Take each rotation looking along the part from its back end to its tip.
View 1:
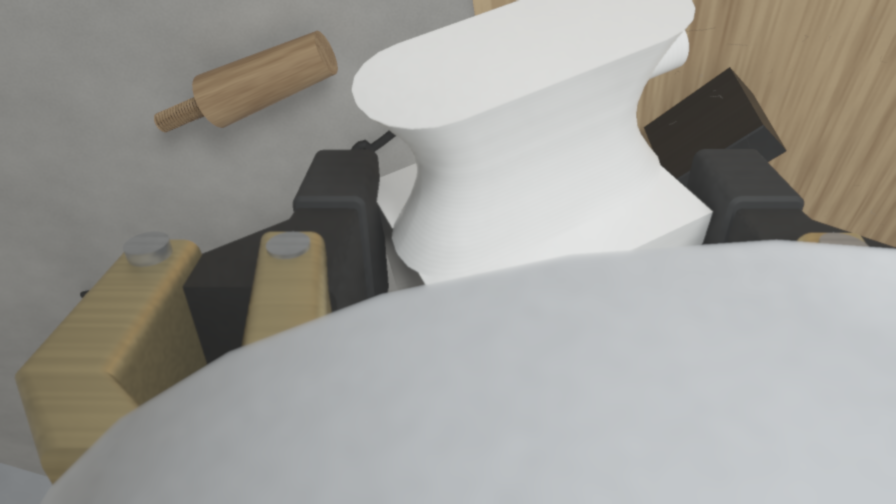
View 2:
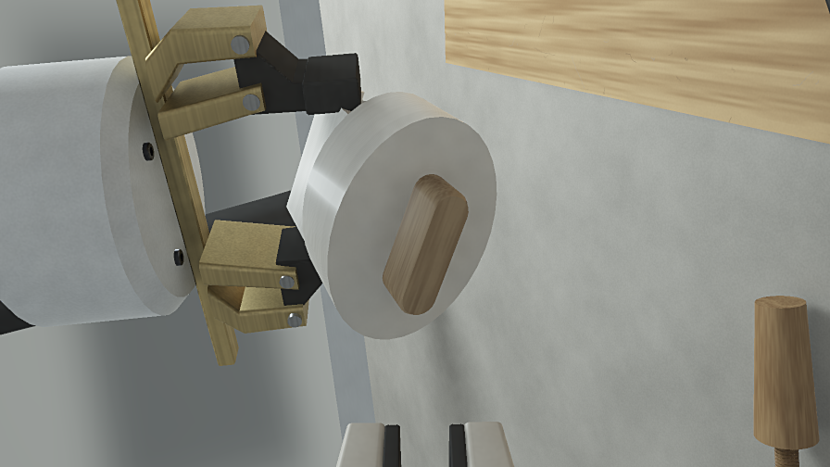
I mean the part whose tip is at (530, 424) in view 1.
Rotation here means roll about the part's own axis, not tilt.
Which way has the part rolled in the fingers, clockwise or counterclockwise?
counterclockwise

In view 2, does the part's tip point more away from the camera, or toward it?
toward
